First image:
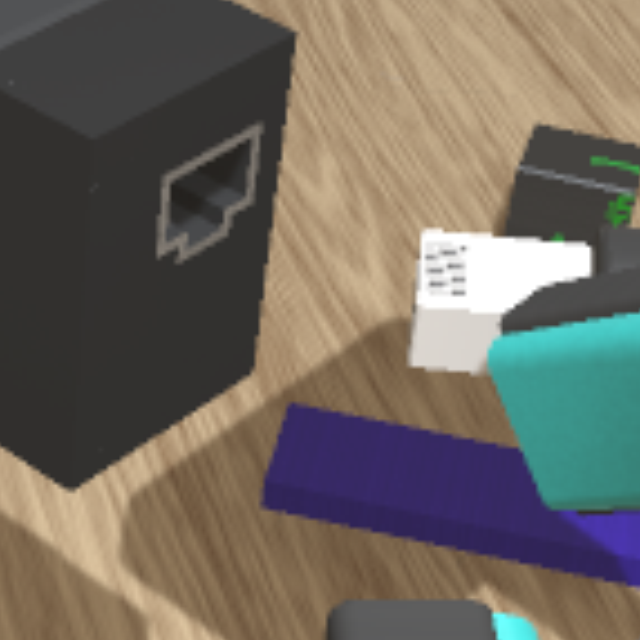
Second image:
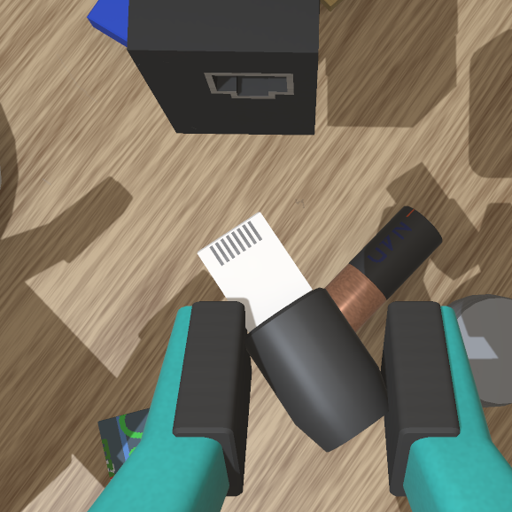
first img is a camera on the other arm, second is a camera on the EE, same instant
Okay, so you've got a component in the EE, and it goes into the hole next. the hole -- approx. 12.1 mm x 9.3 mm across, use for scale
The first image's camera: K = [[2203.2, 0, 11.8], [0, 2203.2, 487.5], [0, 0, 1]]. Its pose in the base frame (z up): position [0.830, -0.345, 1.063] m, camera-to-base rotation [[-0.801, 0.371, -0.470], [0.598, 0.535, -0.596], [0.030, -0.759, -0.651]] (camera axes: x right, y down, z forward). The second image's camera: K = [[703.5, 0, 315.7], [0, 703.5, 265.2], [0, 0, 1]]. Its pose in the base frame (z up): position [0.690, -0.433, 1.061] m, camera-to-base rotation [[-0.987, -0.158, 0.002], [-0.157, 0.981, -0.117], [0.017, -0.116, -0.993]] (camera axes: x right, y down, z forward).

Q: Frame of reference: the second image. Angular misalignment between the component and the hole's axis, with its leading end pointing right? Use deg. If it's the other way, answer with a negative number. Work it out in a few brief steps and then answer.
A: Leading end at [230, 235]
30 mm back along its center line: [336, 394]
If it were straight, that would be at [226, 428]
The difference has a component of 108.7 px right
At about 6.5 px/mm, that's 108.7 / 6.5 = 16.7 mm
Its back end leans asin(16.7 / 30) = 34° that way, so its leading end points left
Answer: -34

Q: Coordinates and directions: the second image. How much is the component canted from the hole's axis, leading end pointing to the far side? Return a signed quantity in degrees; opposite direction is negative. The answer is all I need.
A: +6

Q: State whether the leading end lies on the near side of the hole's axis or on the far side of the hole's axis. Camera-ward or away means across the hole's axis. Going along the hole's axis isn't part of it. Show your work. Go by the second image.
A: The second image: leading end at [230, 235], hole at [250, 83]
The first image: leading end at [415, 297], hole at [209, 189]
Let g be the gap along the axis, d the offset away from the second image's camera, and s the offset to the right in the second image
s ≈ -2.7 mm
In the second image it looks 23.4 mm out along the axis: 0.93 g + 0.36 d = 23.4
In the first image it looks -0.2 mm across the axis (down is positive): 0.83 d - 0.55 s = -0.2
Solving: g = 25.9 mm, d = -2.0 mm
Answer: Near side
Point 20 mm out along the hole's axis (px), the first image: [375, 278]
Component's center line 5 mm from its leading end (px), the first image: [472, 302]
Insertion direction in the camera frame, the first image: [-0.71, -0.47, 0.52]
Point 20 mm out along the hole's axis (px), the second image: [248, 202]
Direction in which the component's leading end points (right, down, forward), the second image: [-0.56, -0.82, 0.12]
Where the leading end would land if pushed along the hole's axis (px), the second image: [234, 78]
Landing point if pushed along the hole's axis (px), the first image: [193, 179]
